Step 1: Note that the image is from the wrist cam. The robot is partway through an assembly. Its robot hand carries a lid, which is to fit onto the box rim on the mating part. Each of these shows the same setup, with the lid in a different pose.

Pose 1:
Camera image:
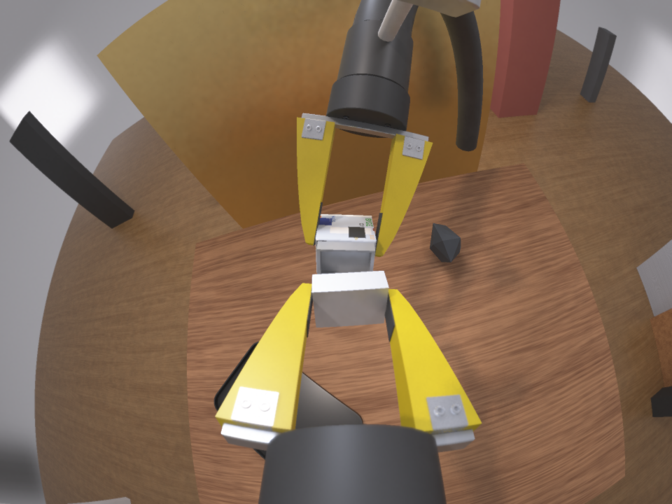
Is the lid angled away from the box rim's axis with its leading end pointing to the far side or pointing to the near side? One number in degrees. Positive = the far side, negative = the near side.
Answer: 0
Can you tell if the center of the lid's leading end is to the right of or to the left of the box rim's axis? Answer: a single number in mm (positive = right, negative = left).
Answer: 2.0
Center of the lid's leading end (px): (348, 291)
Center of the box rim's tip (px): (345, 266)

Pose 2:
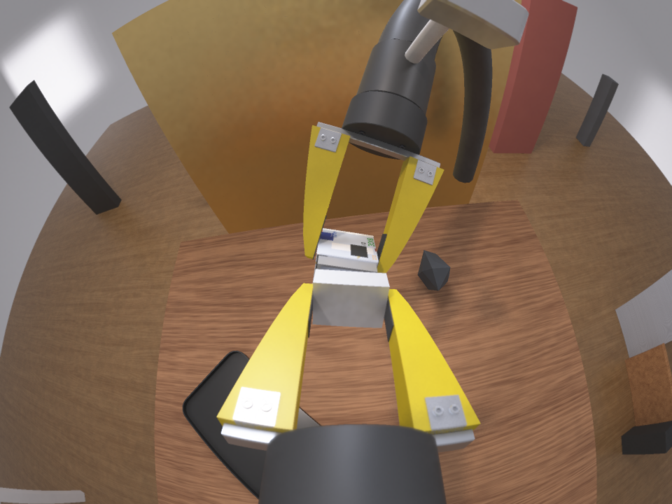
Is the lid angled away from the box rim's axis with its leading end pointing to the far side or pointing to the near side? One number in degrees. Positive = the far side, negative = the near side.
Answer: 5
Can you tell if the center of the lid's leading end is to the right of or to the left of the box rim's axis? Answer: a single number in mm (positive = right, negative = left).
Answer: 3.5
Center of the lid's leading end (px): (349, 292)
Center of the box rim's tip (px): (344, 284)

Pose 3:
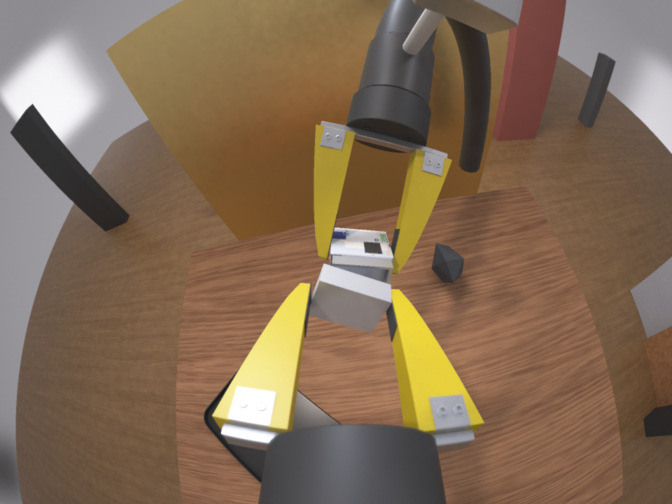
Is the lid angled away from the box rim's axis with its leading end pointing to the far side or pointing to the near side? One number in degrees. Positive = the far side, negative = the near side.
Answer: -4
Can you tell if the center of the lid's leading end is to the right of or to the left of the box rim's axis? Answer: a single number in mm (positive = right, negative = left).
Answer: -8.0
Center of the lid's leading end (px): (349, 291)
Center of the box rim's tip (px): (360, 282)

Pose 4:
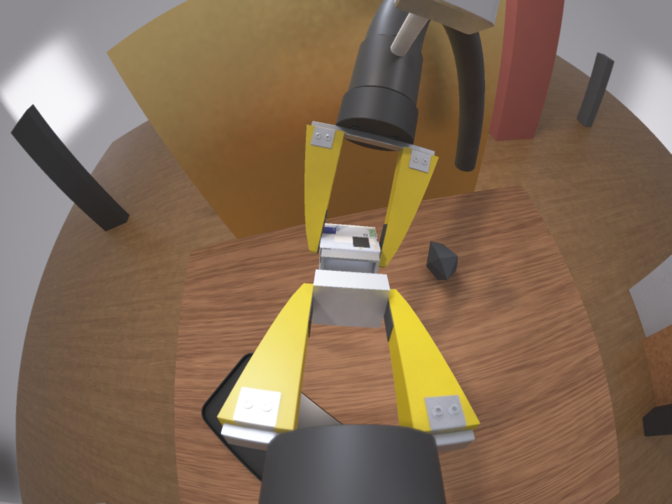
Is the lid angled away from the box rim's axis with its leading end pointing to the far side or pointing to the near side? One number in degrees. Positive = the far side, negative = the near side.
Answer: 0
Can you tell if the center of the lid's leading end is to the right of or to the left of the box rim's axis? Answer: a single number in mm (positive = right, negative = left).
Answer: 0.0
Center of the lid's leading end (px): (349, 291)
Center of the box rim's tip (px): (348, 275)

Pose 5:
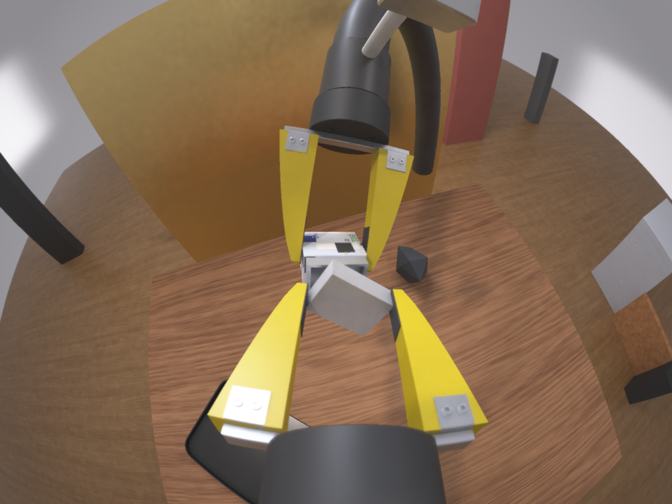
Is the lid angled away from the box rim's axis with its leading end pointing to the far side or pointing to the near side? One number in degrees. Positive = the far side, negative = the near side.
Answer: 0
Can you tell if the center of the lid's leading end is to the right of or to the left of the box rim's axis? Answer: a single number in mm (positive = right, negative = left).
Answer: 6.0
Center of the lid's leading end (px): (349, 291)
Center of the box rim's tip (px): (337, 282)

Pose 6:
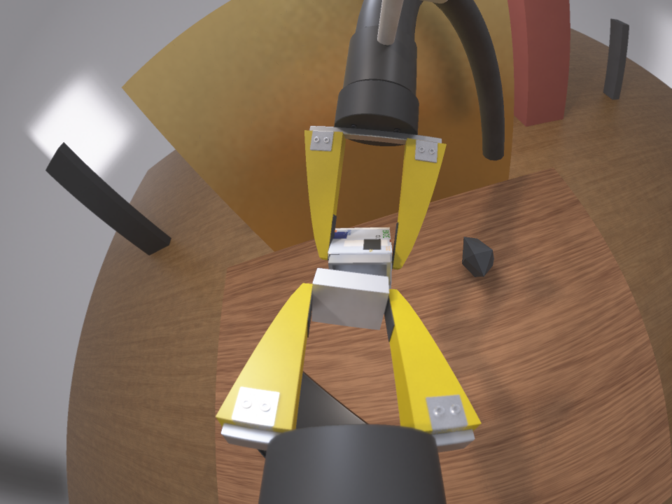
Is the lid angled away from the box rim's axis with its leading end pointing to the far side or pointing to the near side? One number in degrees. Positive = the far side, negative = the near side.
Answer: -2
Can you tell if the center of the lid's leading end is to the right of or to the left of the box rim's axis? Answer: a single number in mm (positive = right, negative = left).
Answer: -5.8
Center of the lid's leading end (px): (350, 291)
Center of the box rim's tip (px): (359, 280)

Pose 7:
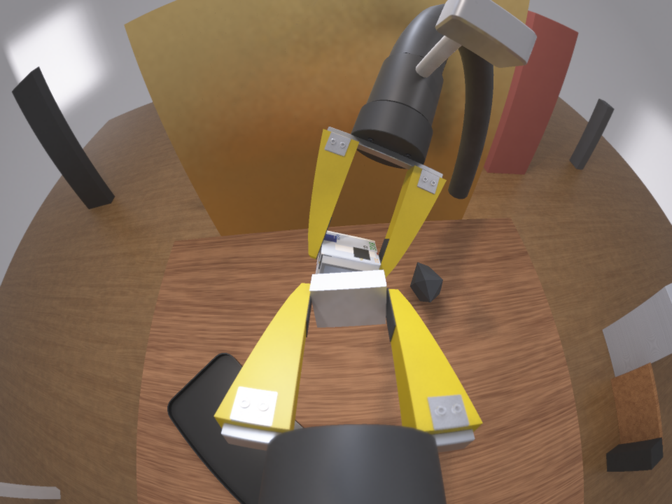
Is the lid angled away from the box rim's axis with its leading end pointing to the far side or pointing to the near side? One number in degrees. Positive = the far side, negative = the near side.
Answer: -4
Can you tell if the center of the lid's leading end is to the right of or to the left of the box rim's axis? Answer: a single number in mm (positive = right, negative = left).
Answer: 1.8
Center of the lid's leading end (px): (349, 291)
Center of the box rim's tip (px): (346, 285)

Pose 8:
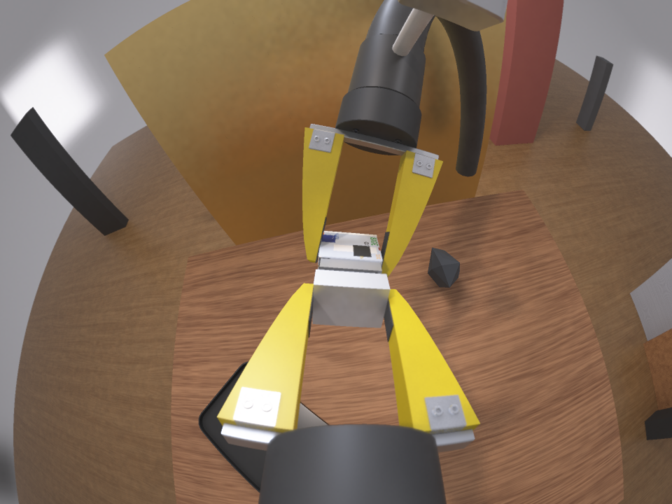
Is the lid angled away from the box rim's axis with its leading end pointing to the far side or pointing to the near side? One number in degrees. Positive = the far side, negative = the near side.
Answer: 0
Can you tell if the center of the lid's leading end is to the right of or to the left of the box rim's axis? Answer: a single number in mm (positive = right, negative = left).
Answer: 0.0
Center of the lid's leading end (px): (349, 291)
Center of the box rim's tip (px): (348, 286)
